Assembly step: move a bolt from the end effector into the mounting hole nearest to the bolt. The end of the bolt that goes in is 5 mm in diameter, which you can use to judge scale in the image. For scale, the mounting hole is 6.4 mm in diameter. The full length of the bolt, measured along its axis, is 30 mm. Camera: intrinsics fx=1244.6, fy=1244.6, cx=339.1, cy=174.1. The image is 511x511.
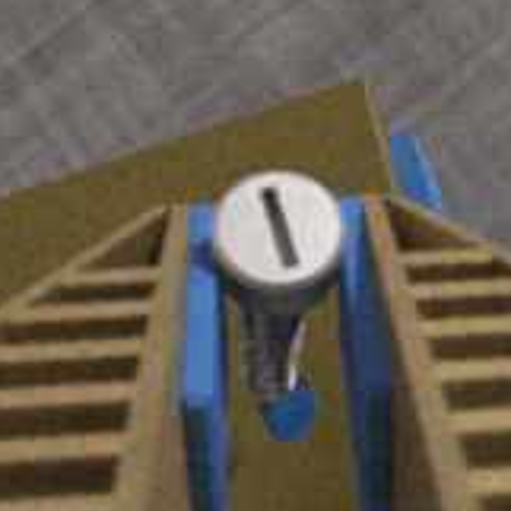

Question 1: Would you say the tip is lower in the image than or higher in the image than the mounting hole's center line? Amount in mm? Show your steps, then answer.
Tip at (269, 375), mounting hole at (286, 409)
Gap along the axis ≈ 5.8 mm
Pushed straight in, it lands at (289, 389)
Its miss has a component of 19.8 px up in the image
Scale that way ≈ 10.41 px/mm
Offset = 19.8 / 10.41 = 1.9 mm
Answer: 1.9 mm higher

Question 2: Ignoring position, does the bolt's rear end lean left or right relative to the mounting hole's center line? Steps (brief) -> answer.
Tip at (269, 375)
30 mm back along its center line: (279, 229)
If it were straight, that would be at (134, 278)
The difference has a component of 133.6 px right
At about 13.41 px/mm, that's 133.6 / 13.41 = 10.0 mm
Its rear end leans asin(10.0 / 30) = 19° that way, so its tip points left
Answer: right

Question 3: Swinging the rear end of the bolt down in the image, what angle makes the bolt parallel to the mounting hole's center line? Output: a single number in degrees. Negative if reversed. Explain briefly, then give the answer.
Tip at (269, 375)
30 mm back along its center line: (279, 229)
If it were straight, that would be at (134, 278)
The difference has a component of 45.1 px up in the image
At about 13.51 px/mm, that's 45.1 / 13.51 = 3.3 mm
Its rear end leans asin(3.3 / 30) = 6° that way, so its tip points down in the image
Answer: 6

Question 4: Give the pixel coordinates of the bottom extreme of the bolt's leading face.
(269, 401)

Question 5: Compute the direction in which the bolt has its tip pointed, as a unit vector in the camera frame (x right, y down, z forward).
[-0.07, 0.48, 0.87]
